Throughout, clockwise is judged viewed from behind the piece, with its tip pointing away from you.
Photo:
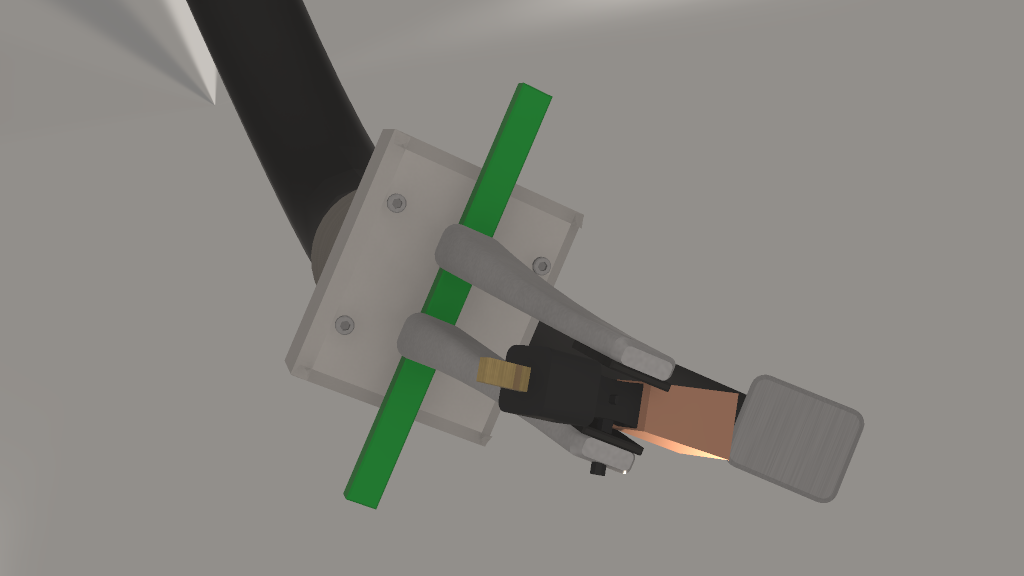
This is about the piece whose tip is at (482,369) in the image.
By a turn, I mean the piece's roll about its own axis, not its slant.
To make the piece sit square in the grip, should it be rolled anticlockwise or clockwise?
anticlockwise
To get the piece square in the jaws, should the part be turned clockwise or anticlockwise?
anticlockwise
